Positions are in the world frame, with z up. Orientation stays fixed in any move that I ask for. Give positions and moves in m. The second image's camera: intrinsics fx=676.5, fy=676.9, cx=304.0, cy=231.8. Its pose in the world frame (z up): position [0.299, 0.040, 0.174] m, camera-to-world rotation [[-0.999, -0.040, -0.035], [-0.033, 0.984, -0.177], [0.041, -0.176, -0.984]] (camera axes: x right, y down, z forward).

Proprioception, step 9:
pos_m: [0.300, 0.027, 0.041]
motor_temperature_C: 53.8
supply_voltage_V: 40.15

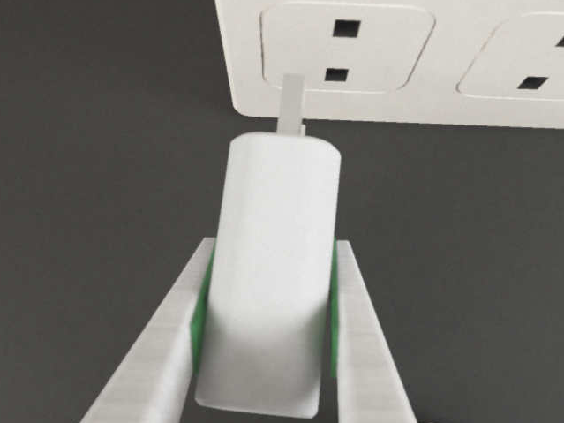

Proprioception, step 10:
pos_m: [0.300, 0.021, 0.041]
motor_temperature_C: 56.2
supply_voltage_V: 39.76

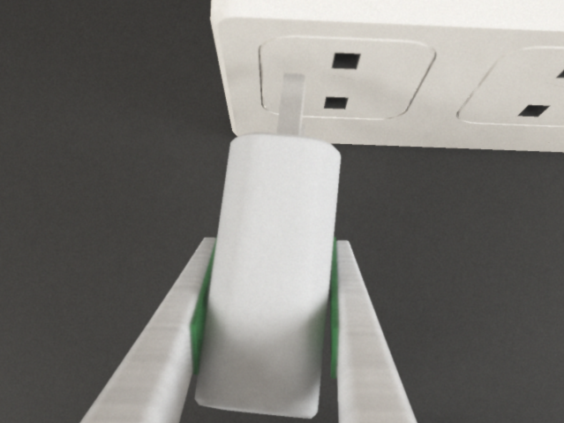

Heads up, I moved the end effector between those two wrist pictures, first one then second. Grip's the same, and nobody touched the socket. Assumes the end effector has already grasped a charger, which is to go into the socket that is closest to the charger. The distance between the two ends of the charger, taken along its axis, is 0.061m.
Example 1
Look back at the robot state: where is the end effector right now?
[0.300, 0.021, 0.041]
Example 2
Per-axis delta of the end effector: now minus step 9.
[0.000, -0.006, 0.000]
